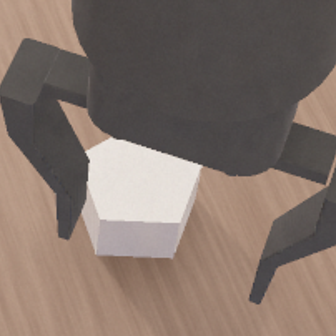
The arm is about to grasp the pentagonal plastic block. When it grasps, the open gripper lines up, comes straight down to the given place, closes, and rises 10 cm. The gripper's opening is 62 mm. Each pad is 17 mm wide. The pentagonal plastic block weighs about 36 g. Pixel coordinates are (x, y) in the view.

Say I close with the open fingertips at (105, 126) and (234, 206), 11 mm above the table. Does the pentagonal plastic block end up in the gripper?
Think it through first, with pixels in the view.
Way in: clear.
The fingers overlap it by 14 mm from their tips.
Width at the pads: 35 mm
Once gripped, the pads press on it about 20° from head-on.
Weight: about 36 g
Center of mass: (137, 194), 18 mm horizontally from the middle of where it's gripped
The pads can hold that.
Answer: Yes.
